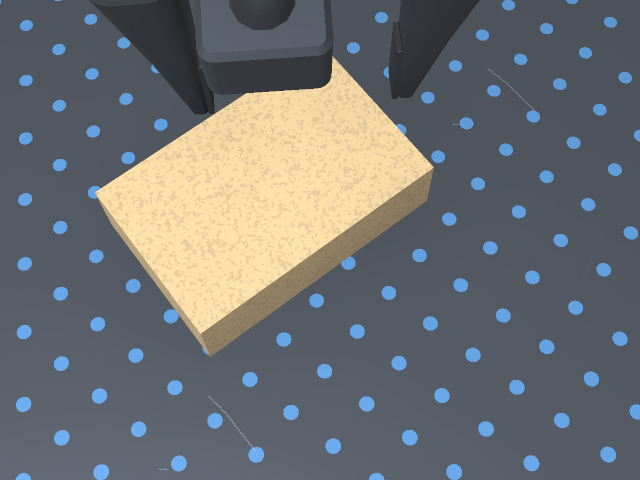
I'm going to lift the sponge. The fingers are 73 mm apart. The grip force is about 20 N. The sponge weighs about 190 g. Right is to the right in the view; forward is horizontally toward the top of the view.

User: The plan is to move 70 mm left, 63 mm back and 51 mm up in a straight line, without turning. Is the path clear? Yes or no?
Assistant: No
